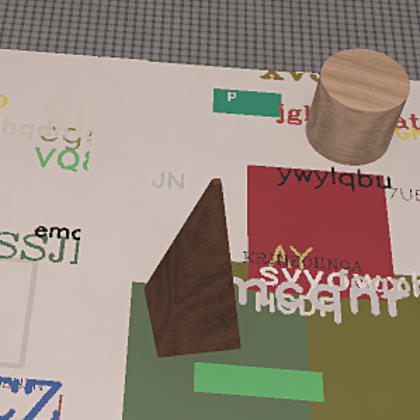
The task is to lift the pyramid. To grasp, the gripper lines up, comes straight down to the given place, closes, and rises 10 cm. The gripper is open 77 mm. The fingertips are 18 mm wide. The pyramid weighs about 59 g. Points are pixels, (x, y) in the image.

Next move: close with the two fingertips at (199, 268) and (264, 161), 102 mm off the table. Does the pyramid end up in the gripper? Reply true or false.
false
